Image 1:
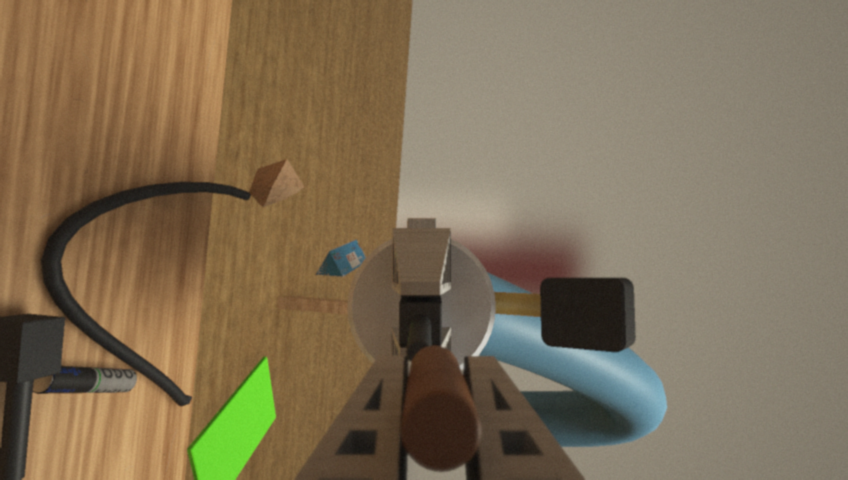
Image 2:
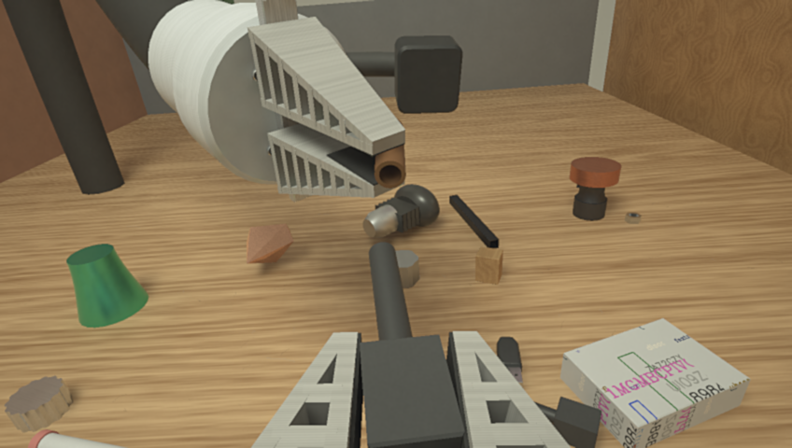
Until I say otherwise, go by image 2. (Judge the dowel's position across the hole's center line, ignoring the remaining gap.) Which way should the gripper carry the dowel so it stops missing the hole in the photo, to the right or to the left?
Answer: It should carry it to the right.

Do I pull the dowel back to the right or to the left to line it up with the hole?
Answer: right

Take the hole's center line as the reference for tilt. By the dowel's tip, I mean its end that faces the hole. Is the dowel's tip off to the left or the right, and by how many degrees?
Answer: The left, 6.7°

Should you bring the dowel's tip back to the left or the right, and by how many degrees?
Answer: The right, 6.7°

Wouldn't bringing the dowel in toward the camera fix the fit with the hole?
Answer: Yes

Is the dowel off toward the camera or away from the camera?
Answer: away from the camera
